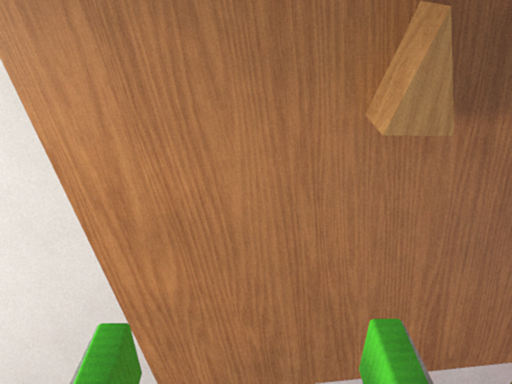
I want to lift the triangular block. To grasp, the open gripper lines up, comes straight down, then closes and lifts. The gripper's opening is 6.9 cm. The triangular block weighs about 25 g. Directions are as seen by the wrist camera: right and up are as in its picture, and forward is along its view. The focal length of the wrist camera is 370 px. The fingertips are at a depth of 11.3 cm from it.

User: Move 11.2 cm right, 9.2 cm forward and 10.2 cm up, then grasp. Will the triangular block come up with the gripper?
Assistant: No

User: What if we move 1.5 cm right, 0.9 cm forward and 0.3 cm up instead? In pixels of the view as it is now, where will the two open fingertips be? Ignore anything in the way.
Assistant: (190, 329) and (400, 325)

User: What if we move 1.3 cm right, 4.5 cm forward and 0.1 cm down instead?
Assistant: (201, 306) and (363, 304)

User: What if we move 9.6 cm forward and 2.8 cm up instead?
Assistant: (191, 226) and (314, 224)

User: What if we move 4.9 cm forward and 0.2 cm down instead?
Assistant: (172, 305) and (331, 302)

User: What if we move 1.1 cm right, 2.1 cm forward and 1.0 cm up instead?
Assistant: (186, 297) and (377, 294)

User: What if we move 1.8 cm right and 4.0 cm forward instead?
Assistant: (213, 307) and (379, 304)

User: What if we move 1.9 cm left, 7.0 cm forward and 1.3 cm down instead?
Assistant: (143, 314) and (283, 312)
